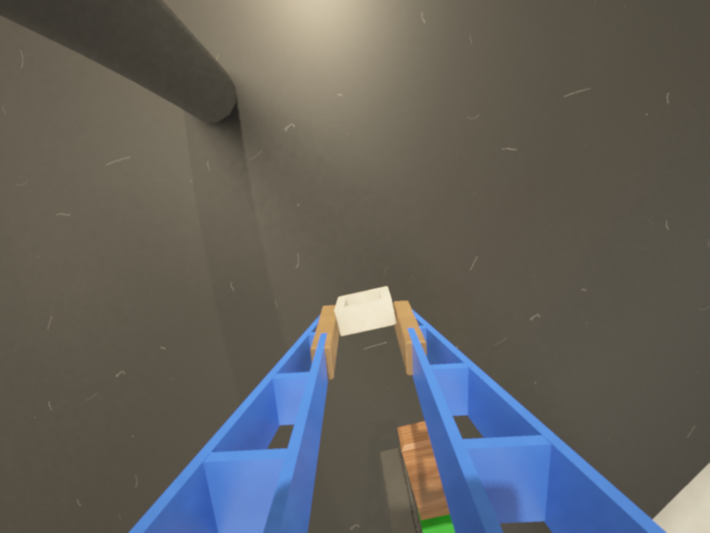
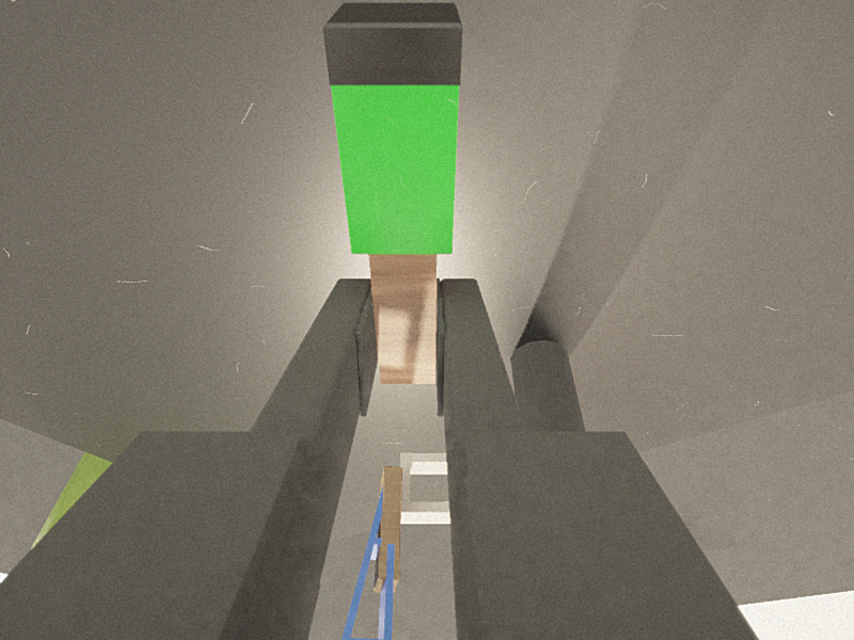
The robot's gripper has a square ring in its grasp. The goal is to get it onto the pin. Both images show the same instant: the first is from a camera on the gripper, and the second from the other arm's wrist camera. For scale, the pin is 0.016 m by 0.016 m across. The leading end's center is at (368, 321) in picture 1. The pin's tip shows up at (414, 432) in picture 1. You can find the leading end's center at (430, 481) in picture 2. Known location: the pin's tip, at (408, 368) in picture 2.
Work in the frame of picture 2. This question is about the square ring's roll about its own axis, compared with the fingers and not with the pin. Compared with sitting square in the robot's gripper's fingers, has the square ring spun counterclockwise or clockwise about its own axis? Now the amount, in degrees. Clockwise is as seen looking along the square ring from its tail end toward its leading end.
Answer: clockwise, 1.0°
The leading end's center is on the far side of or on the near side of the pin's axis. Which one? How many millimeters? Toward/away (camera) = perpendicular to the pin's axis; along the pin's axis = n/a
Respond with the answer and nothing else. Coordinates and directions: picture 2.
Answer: far side, 0.3 mm
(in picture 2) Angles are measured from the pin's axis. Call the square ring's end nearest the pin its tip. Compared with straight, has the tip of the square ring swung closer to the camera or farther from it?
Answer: closer
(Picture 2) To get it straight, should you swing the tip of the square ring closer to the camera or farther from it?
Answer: farther
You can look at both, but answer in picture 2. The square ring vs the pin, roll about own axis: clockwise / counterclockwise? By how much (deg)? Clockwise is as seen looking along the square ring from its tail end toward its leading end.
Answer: clockwise, 0.9°
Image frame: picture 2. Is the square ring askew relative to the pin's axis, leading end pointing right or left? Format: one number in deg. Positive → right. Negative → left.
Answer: 1.7
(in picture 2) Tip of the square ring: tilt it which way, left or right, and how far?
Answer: 1.7° to the left
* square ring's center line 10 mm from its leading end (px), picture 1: (363, 300)
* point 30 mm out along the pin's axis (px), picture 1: (400, 382)
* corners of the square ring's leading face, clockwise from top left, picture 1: (343, 318), (392, 307), (397, 324), (340, 336)
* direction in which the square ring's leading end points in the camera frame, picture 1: [0.23, 0.96, 0.15]
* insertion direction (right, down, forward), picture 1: [0.26, 0.93, 0.24]
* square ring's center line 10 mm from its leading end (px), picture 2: (429, 491)
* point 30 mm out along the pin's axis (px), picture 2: (410, 427)
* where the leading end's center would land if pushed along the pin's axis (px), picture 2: (431, 367)
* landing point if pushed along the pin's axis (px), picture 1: (400, 435)
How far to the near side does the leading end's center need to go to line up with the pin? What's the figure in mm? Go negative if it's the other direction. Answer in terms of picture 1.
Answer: 0.7
